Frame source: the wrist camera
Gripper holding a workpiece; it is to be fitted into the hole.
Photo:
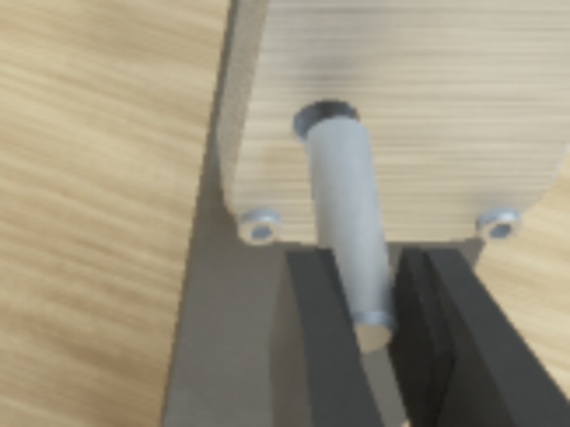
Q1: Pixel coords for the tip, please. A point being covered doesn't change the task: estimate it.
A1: (335, 133)
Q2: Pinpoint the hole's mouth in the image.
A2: (324, 124)
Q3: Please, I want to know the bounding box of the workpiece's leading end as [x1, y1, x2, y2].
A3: [312, 117, 359, 148]
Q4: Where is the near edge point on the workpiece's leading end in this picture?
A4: (333, 117)
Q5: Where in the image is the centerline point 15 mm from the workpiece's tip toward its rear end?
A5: (349, 231)
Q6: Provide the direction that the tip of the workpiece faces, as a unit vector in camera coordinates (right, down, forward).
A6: [0.02, -0.81, 0.59]
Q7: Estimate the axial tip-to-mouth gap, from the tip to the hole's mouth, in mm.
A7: 4.2
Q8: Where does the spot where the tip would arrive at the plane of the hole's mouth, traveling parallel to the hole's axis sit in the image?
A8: (330, 107)
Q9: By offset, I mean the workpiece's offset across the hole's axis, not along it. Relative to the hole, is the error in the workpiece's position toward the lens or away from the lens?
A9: Toward the lens
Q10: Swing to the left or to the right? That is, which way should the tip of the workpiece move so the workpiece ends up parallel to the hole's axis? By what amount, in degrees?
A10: 2 degrees left
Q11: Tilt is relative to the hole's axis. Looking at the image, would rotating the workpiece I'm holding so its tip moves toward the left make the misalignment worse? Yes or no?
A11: No
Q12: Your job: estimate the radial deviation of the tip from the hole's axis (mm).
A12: 3.0
